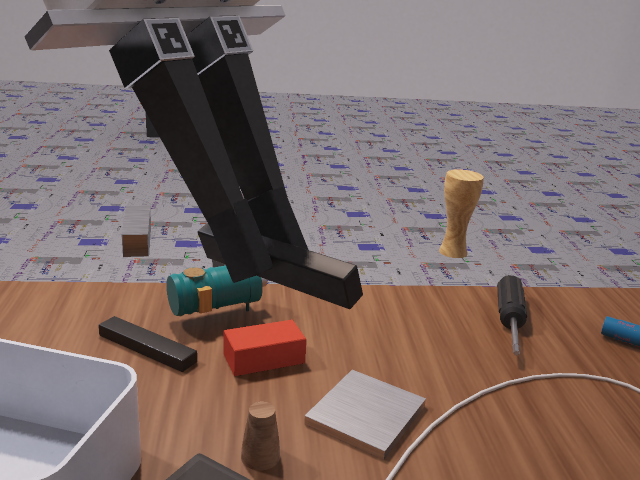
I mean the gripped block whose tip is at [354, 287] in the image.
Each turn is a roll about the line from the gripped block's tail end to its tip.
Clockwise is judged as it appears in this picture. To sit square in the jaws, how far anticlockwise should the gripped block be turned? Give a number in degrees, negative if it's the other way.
-20.0
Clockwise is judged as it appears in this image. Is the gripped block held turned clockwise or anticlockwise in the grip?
Anticlockwise
